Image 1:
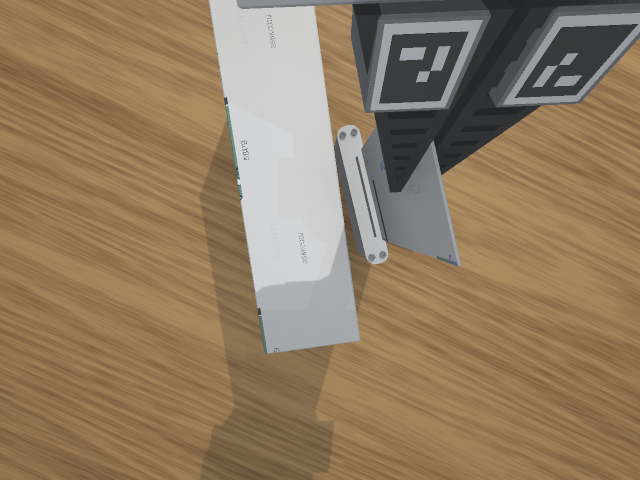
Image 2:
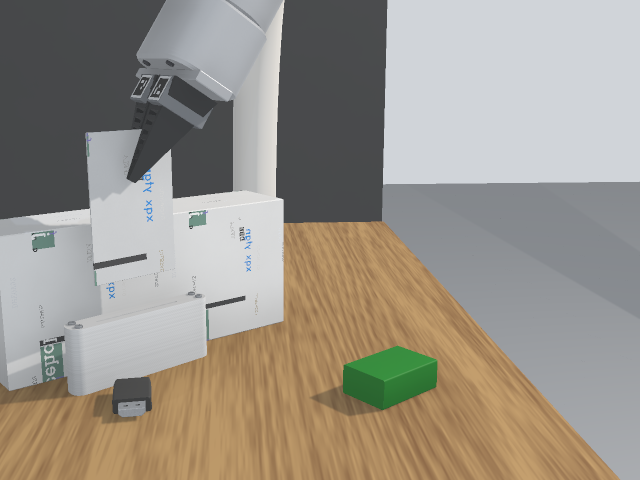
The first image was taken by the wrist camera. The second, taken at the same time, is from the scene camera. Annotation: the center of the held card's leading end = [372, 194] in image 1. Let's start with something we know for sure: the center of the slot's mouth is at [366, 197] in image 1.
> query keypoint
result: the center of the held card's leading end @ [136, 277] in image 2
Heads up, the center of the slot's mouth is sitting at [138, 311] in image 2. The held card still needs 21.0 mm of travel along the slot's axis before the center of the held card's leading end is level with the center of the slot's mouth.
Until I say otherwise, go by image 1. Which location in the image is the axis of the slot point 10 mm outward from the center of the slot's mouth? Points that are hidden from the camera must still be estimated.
[369, 196]
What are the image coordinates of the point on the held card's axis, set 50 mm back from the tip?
[398, 184]
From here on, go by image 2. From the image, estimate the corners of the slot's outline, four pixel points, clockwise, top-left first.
[96, 321], [174, 301], [176, 302], [98, 321]
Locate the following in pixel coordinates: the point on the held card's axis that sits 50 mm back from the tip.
[132, 193]
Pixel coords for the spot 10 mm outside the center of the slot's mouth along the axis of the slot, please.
[137, 295]
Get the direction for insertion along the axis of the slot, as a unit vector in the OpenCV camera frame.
[-0.01, 0.98, 0.22]
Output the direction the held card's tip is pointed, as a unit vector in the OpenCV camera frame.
[-0.01, 0.97, 0.22]
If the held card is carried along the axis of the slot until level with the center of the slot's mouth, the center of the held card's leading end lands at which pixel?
[137, 311]
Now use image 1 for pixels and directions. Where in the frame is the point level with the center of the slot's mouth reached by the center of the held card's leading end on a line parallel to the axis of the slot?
[366, 197]
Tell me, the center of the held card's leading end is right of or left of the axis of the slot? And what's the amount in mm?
0.0 mm
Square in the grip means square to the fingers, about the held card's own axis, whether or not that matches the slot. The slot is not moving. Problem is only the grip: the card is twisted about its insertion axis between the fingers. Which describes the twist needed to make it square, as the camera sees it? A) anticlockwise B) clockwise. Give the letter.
B
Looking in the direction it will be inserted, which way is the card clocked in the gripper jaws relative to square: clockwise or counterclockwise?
Counterclockwise
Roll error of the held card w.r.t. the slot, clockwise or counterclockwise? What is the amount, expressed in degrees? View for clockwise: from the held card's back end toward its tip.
0.0 deg
